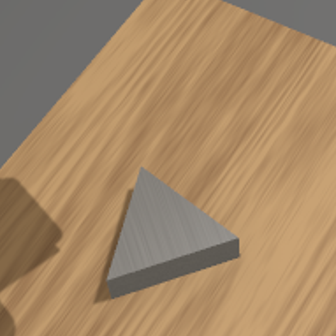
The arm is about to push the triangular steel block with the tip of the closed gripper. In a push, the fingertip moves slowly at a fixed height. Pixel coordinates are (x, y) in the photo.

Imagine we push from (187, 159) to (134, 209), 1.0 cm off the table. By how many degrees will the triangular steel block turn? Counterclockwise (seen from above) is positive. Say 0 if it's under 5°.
30
